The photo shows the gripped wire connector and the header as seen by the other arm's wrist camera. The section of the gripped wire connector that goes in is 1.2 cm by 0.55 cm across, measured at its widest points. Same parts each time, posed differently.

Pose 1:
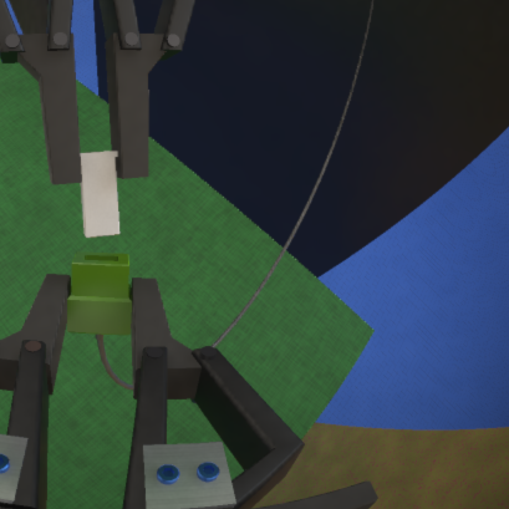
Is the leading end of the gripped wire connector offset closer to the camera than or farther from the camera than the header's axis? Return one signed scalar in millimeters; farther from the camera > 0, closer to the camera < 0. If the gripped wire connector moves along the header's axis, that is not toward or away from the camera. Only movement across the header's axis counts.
-3.5
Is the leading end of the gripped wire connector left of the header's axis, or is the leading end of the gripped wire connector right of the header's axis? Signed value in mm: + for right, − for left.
-0.1
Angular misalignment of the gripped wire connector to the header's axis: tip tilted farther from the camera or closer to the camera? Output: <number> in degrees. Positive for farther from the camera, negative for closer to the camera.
-1

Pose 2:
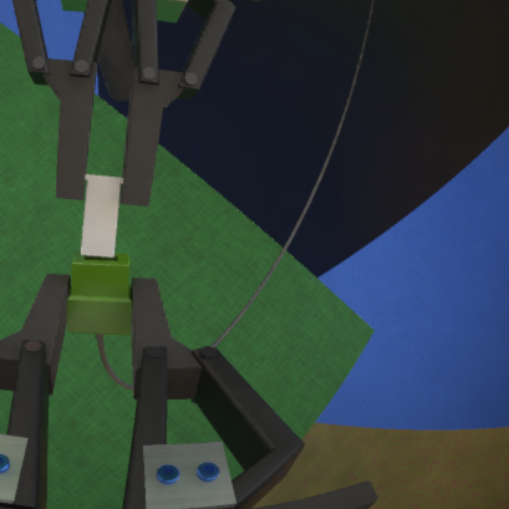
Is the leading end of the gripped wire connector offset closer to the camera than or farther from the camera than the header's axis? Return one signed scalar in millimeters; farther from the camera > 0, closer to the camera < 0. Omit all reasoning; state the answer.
-0.4
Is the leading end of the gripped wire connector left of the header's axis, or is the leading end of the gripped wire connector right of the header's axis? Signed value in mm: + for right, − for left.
-1.6
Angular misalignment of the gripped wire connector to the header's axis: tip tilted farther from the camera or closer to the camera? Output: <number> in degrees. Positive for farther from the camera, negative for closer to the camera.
-8

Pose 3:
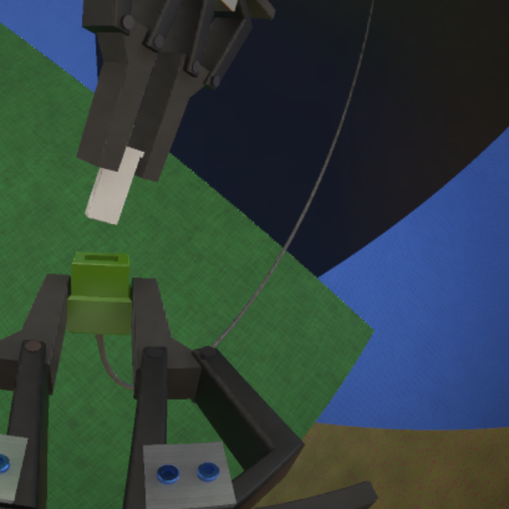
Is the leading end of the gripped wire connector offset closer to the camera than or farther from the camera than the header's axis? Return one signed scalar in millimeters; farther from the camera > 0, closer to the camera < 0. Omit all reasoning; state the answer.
6.1
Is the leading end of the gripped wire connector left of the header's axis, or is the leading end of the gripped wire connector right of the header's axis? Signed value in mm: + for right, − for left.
-0.7
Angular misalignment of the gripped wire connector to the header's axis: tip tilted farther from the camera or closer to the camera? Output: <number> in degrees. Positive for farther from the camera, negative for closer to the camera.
0

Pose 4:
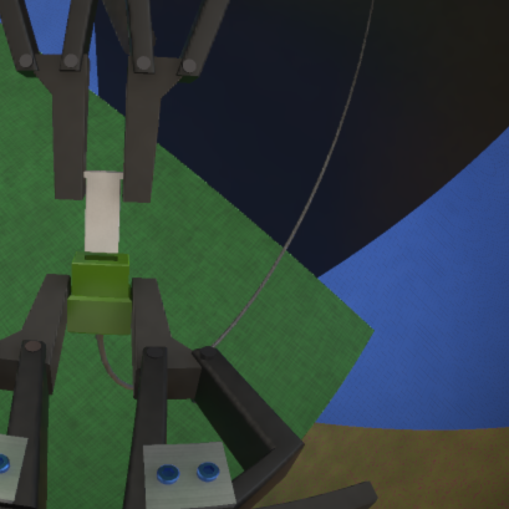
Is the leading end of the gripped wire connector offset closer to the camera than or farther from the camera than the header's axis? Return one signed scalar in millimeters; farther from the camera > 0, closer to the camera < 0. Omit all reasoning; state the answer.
0.0
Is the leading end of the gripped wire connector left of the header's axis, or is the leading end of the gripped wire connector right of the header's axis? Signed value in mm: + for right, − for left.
0.0
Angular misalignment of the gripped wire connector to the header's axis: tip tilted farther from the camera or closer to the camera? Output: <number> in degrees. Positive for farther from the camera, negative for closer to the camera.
0

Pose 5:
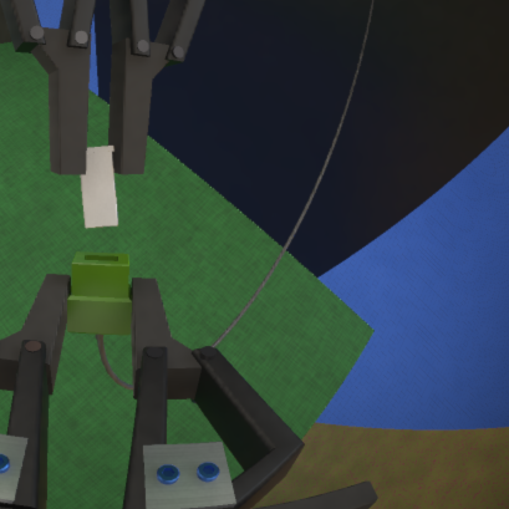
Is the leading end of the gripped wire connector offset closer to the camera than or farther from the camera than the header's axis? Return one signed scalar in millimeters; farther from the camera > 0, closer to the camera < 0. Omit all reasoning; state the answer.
3.3
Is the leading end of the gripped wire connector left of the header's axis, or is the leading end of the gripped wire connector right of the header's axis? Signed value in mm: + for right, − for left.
-0.1
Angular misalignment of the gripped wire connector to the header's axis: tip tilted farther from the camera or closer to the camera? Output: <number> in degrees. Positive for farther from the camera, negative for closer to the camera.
-6

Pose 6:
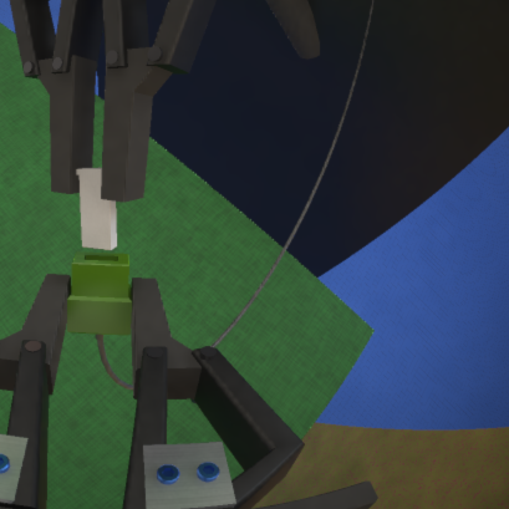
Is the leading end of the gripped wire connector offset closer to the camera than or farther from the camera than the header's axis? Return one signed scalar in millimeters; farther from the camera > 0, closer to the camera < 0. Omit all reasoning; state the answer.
1.4
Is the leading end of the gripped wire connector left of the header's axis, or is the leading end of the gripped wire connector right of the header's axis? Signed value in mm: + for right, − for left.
-0.8
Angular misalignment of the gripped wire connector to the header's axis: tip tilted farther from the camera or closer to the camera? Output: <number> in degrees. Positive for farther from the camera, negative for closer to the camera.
0

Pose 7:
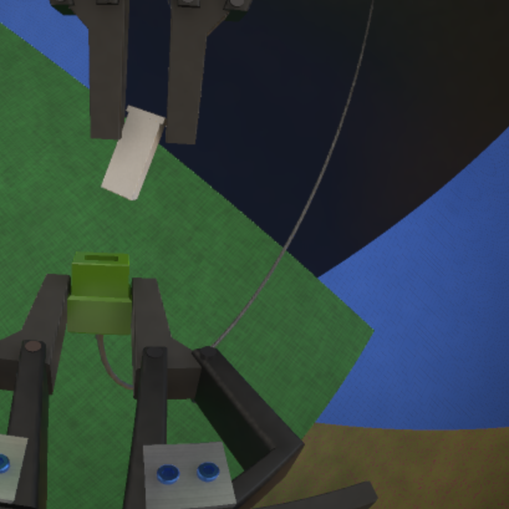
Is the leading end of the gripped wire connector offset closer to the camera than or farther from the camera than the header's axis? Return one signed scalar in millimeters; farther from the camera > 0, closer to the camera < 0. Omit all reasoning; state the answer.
-6.0
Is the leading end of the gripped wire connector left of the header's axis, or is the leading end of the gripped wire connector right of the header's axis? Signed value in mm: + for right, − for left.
5.3
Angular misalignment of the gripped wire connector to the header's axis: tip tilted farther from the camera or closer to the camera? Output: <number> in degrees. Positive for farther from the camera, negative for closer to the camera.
1
